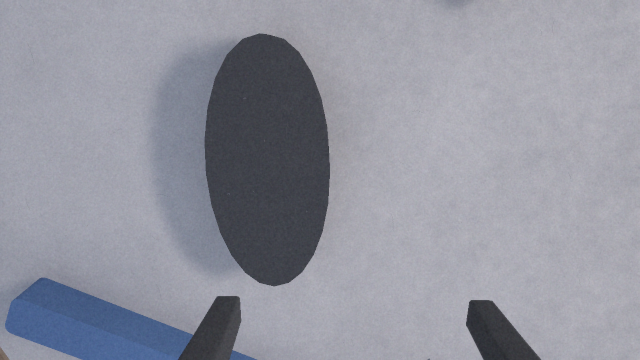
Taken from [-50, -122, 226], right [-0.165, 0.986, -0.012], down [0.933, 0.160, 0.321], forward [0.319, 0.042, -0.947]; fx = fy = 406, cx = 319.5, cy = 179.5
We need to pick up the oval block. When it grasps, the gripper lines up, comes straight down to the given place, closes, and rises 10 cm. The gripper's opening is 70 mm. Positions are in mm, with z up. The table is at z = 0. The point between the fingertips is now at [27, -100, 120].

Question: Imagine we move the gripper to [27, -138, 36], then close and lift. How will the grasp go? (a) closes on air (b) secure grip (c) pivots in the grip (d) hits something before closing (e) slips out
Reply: a

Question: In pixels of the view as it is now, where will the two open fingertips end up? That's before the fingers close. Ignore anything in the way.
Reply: [197, 195] and [337, 197]

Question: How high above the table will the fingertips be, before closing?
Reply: 36 mm
